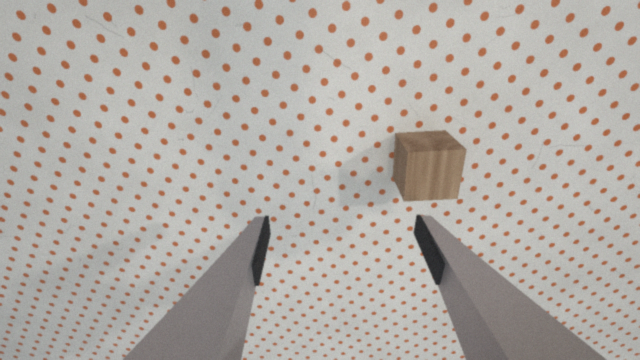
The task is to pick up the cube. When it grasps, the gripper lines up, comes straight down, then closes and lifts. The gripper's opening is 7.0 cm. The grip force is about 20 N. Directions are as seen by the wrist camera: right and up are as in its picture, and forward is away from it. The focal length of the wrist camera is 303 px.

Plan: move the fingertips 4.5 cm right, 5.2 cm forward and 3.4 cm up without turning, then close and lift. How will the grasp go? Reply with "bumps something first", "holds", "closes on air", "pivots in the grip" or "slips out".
holds

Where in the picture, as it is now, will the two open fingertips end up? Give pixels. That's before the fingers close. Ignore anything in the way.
[351, 161] and [458, 160]
